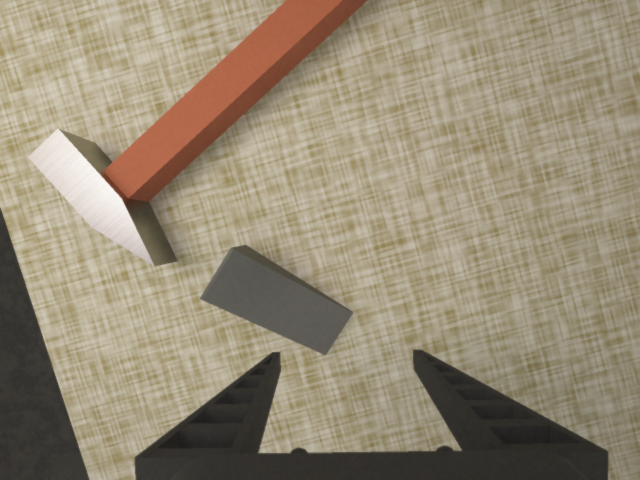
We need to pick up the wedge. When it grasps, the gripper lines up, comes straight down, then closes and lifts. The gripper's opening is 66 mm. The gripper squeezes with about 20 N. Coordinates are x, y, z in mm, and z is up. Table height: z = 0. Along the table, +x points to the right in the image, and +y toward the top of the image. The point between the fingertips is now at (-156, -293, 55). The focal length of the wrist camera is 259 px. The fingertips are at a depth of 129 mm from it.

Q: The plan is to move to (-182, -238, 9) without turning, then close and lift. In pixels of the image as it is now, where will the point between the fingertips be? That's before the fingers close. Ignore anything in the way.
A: (301, 245)

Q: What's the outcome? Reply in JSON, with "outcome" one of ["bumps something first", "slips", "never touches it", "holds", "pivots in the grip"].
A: {"outcome": "bumps something first"}

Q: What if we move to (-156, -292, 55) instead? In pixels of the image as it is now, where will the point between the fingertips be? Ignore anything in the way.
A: (346, 358)

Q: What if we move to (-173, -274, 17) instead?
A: (314, 302)
